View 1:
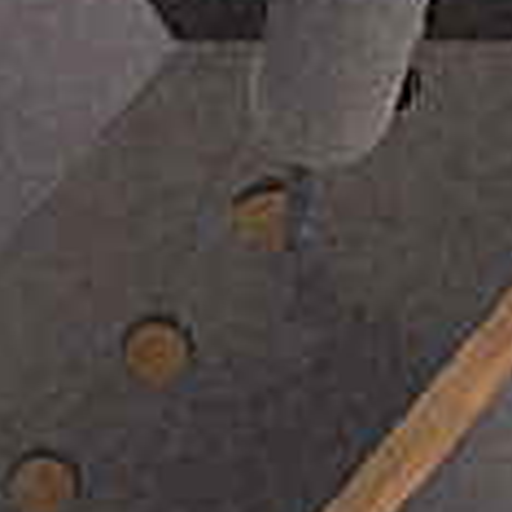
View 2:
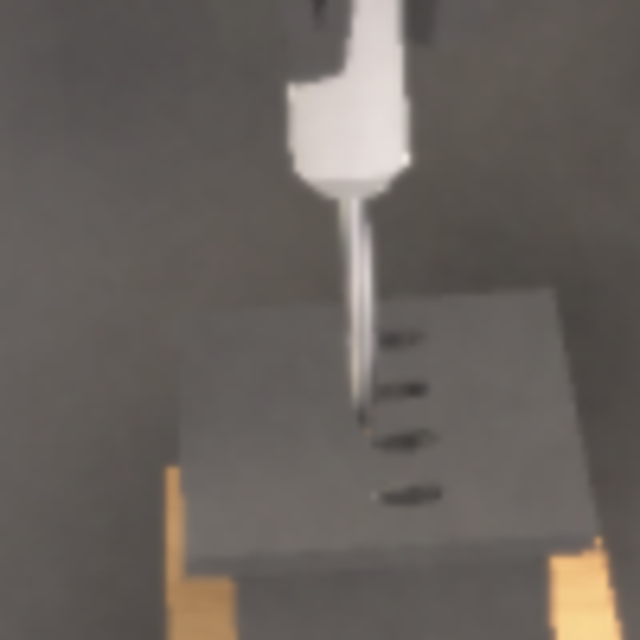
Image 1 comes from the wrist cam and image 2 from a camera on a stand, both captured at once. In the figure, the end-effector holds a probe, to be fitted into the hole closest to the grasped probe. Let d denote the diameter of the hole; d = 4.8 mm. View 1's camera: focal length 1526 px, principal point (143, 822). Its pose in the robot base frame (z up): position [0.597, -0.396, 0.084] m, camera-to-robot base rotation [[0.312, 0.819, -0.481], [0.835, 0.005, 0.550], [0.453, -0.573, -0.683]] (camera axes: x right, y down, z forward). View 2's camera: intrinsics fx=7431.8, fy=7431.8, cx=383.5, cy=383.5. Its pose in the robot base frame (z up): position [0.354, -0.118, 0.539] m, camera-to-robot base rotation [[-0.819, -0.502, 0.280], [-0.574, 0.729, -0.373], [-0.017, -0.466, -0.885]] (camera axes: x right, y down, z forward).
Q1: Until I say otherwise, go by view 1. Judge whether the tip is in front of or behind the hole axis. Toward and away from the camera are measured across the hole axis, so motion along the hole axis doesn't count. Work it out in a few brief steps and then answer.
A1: View 1: tip at (287, 249), hole at (270, 214)
View 2: tip at (367, 435), hole at (403, 439)
Let g be the gap along the axis, d the offset away from view 1's camera, and s the offset to the right in view 1
s ≈ 1.8 mm
In view 1 it looks -2.2 mm out along the axis: 0.42 g + 0.91 d - 0.02 s = -2.2
In view 2 it looks 0.5 mm out along the axis: 0.95 g - 0.27 d - 0.15 s = 0.5
Solving: g = 0.1 mm, d = -2.4 mm
Answer: in front
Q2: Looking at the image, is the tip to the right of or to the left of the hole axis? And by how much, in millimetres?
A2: right, 1.8 mm
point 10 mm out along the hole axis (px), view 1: (282, 147)
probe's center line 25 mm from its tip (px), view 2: (348, 119)
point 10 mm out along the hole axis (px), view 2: (395, 314)
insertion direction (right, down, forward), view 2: [0.06, 0.95, 0.30]
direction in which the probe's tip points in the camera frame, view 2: [0.06, 0.95, 0.30]
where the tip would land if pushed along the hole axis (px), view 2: (367, 436)
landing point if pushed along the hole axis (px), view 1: (287, 250)
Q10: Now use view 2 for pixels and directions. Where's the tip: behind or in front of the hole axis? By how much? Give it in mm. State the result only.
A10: behind, 1.2 mm
